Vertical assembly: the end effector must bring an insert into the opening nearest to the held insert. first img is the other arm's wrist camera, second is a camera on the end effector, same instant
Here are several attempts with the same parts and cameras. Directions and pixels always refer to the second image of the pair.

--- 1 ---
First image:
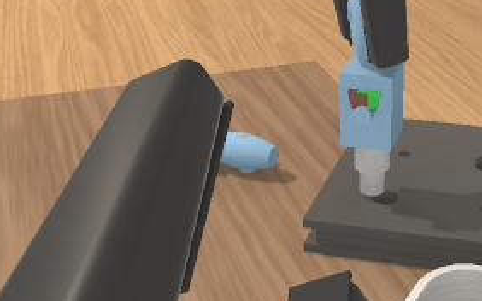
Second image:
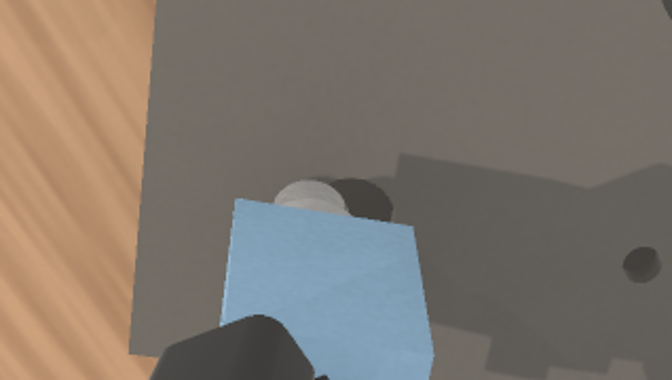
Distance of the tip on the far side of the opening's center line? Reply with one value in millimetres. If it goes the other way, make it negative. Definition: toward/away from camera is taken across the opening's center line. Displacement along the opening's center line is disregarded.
-1.3
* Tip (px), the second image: x=309, y=214
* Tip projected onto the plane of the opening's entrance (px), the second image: x=309, y=208
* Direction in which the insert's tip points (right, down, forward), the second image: [-0.14, -0.58, 0.80]

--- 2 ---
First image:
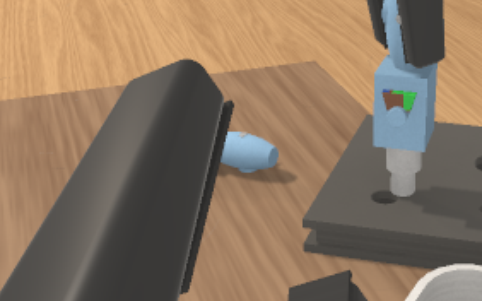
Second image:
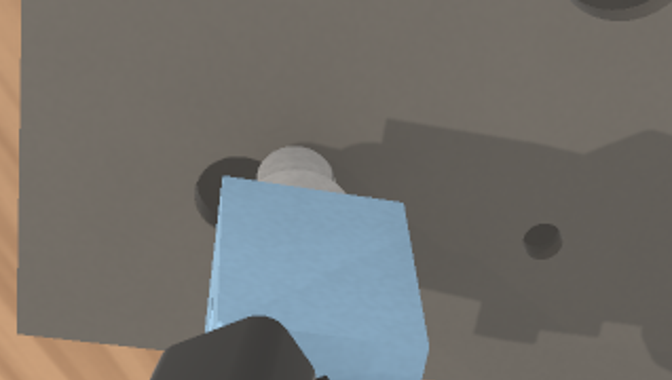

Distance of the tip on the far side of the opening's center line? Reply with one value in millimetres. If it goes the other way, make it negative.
-2.6
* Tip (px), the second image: x=295, y=180
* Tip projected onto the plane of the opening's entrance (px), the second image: x=295, y=175
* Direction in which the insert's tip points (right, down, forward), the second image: [-0.15, -0.64, 0.76]
